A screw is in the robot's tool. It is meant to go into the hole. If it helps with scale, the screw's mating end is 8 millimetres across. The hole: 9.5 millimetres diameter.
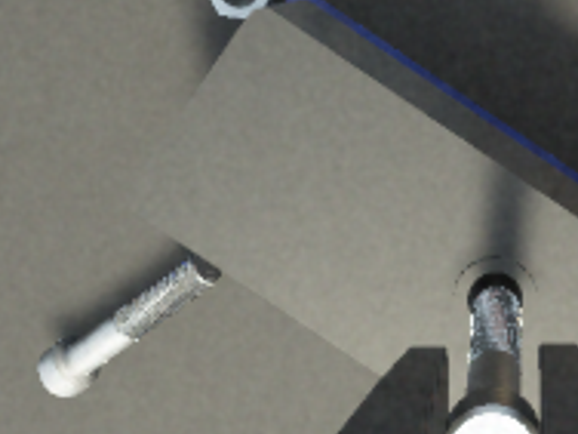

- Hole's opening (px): x=495, y=299

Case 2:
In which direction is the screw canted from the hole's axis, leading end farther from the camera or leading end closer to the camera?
Closer

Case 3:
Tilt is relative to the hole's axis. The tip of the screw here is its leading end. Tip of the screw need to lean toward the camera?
No
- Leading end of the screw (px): x=496, y=308
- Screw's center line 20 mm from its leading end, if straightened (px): x=494, y=347
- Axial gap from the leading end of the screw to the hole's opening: 2.9 mm
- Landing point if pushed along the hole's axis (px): x=497, y=303
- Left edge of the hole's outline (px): x=467, y=297
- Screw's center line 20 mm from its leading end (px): x=495, y=356
